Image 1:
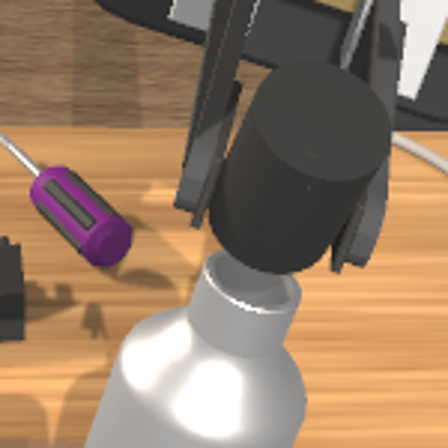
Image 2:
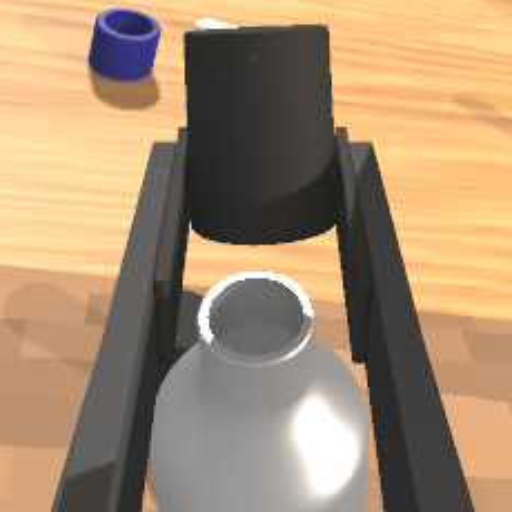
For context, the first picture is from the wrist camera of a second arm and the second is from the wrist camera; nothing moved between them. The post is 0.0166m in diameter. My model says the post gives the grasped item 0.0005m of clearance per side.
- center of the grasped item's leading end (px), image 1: (270, 216)
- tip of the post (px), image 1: (253, 278)
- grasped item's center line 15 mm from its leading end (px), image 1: (299, 163)
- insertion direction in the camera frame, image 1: [-0.32, 0.86, 0.39]
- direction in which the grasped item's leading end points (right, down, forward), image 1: [-0.28, 0.60, 0.75]
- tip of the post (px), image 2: (255, 314)
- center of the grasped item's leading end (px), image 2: (264, 222)
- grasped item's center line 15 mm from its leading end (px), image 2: (259, 112)
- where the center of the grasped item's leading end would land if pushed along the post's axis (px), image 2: (266, 296)
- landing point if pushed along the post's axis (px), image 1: (242, 286)

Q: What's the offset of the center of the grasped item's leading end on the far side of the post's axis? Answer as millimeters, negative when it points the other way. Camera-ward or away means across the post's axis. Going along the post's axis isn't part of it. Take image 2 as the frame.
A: +3

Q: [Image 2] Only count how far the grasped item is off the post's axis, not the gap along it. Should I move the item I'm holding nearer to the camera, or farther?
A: I should move it nearer.

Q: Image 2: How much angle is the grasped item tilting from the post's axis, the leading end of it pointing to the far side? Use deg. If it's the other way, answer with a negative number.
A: -26

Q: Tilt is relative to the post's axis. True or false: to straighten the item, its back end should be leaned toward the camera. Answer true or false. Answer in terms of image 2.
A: true

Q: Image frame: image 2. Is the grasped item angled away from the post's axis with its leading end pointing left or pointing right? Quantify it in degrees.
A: 1° right

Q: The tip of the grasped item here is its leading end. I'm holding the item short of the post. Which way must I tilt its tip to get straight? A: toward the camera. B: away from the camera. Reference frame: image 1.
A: A

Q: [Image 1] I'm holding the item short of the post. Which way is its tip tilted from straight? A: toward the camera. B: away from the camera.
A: B
